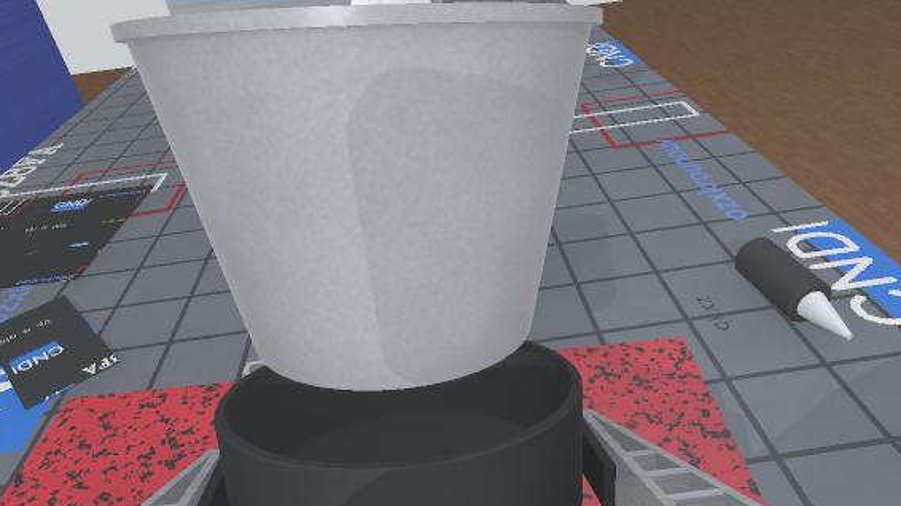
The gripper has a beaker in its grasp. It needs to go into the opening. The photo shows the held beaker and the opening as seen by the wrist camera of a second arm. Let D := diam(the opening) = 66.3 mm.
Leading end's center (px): (395, 323)
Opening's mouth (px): (402, 380)
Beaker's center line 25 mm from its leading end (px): (384, 197)
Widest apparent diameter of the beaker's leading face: 275 px
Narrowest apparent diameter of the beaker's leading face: 108 px
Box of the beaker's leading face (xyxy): [256, 279, 529, 390]
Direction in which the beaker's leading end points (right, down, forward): [0.04, 0.91, 0.40]
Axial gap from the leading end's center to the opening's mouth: 10.9 mm
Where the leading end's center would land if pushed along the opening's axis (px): (400, 375)

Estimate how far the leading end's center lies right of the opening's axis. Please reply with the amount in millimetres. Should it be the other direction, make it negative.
-0.3

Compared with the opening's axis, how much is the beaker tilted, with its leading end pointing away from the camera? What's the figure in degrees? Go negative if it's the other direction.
7

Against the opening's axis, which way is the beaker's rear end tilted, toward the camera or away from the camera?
Toward

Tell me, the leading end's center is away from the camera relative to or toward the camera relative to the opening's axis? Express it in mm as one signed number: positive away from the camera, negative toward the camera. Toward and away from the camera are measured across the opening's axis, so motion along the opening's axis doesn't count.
3.2
